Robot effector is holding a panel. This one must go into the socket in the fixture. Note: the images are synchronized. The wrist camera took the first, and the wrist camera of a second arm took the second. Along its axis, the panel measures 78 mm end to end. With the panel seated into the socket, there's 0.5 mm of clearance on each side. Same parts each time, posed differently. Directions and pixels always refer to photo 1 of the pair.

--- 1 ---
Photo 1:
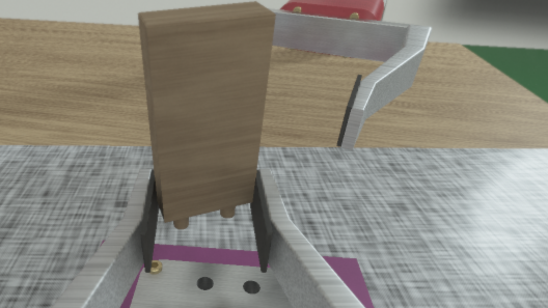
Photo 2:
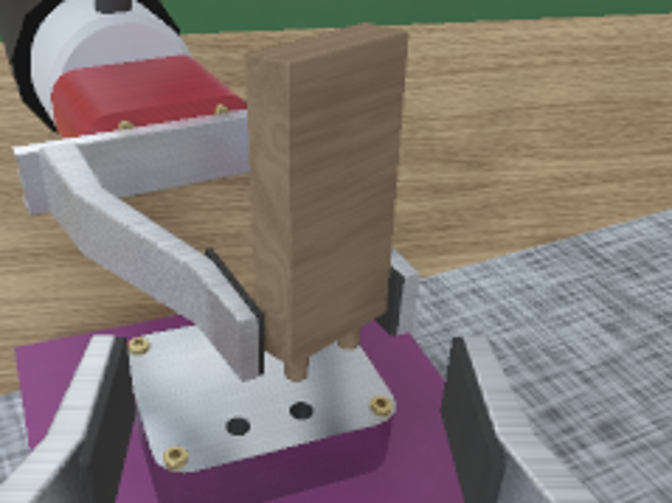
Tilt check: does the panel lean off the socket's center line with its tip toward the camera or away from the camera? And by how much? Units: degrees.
7.3° away
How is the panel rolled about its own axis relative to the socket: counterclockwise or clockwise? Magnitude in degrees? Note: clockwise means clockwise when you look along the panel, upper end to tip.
23.5° counterclockwise
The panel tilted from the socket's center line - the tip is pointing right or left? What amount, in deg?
0.0°

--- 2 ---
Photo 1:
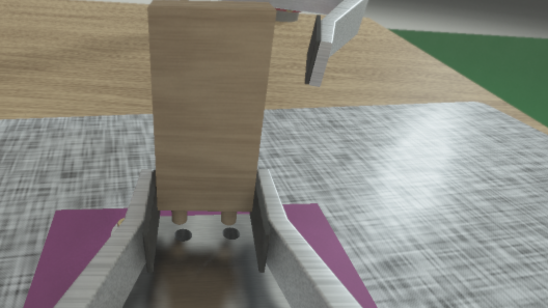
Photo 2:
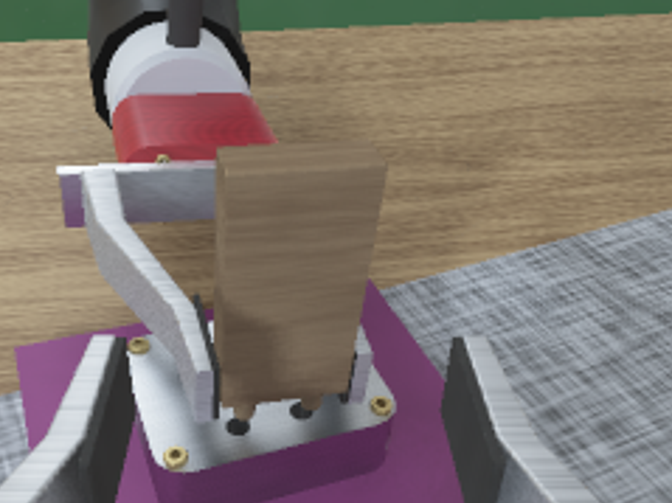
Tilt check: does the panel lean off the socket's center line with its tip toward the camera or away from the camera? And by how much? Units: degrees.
1.1° toward
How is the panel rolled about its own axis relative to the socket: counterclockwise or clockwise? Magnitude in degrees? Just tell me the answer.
5.8° clockwise
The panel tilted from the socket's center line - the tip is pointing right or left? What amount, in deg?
1.8° right

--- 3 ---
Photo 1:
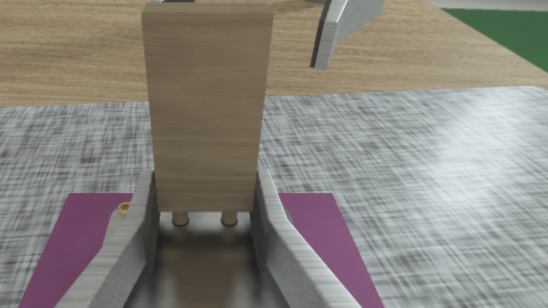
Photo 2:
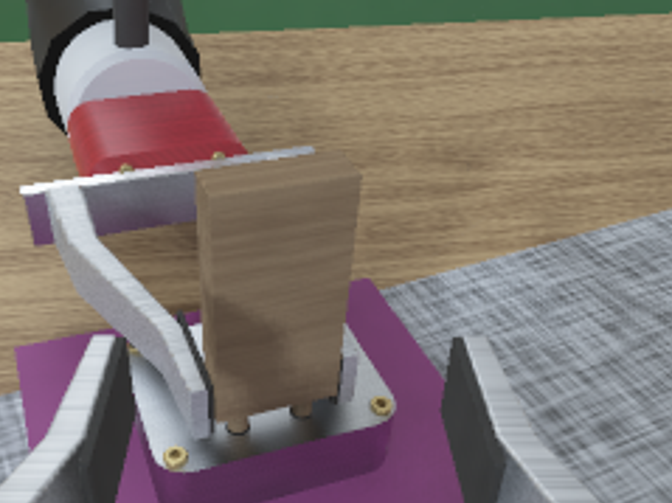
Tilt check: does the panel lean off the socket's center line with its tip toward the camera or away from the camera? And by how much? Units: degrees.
0.0°
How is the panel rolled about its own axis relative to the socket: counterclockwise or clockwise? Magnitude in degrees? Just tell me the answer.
0.0°
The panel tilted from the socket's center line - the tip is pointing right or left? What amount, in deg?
0.0°
